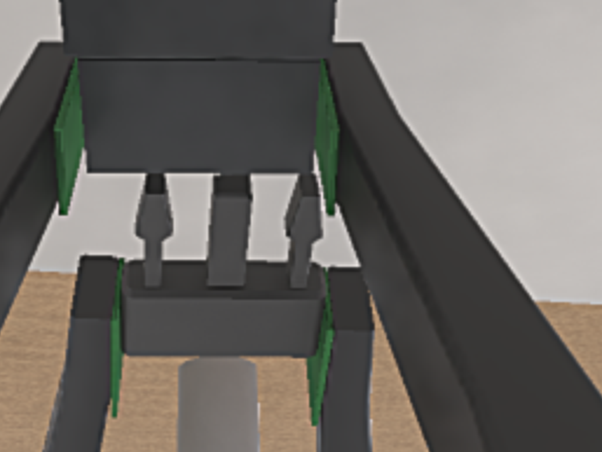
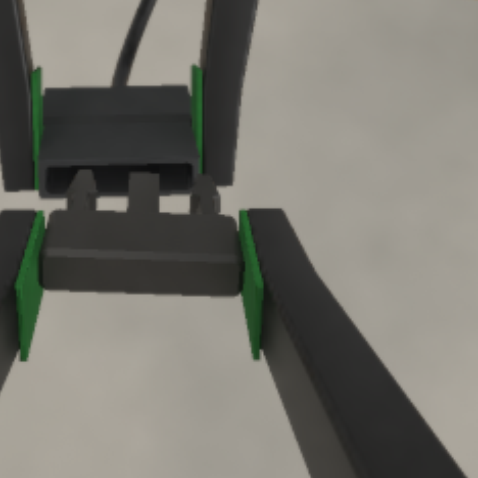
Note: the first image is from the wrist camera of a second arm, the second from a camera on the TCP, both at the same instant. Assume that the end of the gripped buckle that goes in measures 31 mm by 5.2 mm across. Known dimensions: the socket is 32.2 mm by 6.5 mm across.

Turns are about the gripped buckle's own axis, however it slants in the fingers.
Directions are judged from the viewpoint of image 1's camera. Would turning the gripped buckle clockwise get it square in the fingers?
yes
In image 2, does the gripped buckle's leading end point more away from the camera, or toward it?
away
